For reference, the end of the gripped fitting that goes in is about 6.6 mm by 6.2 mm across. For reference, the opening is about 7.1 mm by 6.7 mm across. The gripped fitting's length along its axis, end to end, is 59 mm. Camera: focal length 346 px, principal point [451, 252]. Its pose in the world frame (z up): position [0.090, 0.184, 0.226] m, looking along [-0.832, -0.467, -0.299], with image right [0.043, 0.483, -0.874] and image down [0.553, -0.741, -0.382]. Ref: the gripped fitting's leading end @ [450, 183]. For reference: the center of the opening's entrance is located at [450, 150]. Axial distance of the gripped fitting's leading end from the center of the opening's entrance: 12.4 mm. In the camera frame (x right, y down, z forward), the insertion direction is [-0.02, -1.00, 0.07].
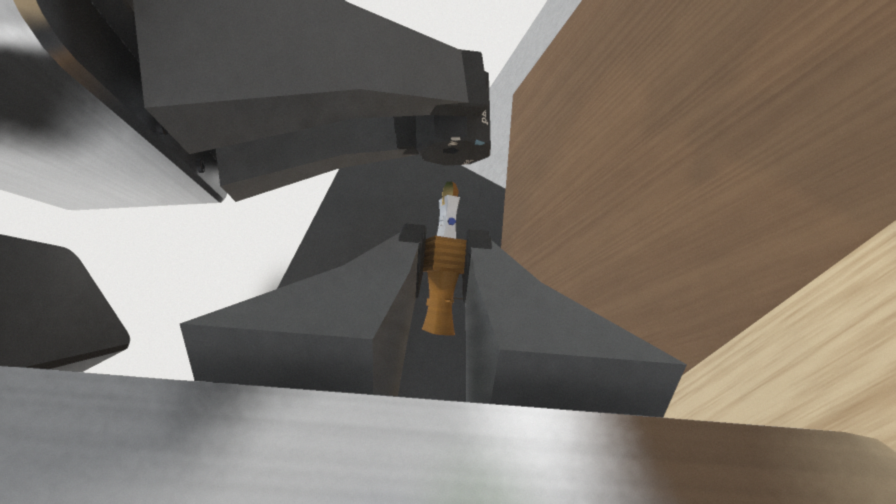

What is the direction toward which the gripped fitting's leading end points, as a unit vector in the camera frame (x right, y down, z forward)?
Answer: [0.08, -0.99, 0.12]
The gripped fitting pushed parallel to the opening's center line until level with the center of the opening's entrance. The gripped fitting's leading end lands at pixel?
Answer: [450, 153]
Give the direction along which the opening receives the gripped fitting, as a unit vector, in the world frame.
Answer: [-0.61, 0.70, 0.37]
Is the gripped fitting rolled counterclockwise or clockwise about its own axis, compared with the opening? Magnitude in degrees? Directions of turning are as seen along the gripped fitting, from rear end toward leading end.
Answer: Unclear from this view: somewhere between 12 deg clockwise and 18 deg counterclockwise. A closer look or another angle would help.
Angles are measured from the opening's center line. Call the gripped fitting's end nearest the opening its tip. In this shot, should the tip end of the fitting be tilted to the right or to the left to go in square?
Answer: It should be tilted to the left.
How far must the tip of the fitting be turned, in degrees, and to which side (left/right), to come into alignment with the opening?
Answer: 6 degrees, left
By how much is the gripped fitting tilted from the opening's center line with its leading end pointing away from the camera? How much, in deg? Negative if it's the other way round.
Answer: 3
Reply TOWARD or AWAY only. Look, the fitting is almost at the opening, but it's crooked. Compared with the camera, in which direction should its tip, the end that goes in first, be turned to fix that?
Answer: TOWARD
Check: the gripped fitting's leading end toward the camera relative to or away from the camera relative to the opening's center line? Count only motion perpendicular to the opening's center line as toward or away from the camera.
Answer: away
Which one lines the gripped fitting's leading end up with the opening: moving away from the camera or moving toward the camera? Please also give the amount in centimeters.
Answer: toward, 0.26 cm
